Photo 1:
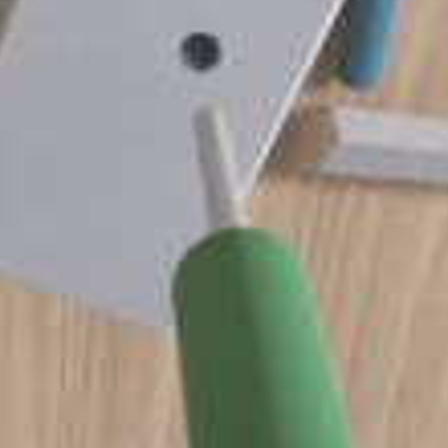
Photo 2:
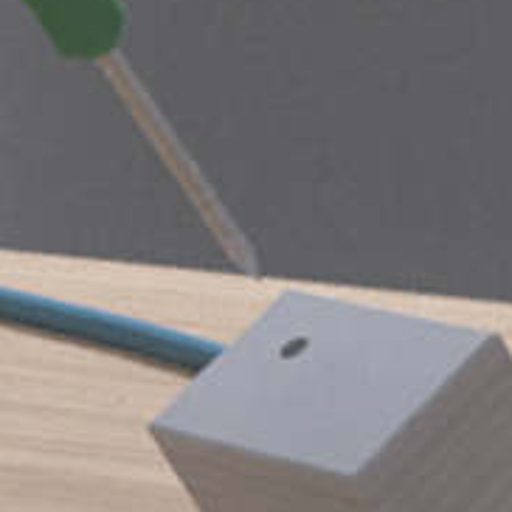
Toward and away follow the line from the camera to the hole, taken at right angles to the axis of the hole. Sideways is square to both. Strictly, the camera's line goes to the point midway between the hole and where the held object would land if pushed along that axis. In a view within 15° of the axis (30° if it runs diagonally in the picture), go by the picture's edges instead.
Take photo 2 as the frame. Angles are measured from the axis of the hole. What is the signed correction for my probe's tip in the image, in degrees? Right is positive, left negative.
-2°
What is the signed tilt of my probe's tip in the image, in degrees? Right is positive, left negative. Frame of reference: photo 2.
2°
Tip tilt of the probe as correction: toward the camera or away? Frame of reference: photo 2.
As correction, the tip should be tilted 7° away from the camera.
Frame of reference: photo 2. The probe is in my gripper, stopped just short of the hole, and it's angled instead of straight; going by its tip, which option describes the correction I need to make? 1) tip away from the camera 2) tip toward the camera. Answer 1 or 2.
1
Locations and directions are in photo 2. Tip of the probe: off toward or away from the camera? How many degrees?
Toward, 7°
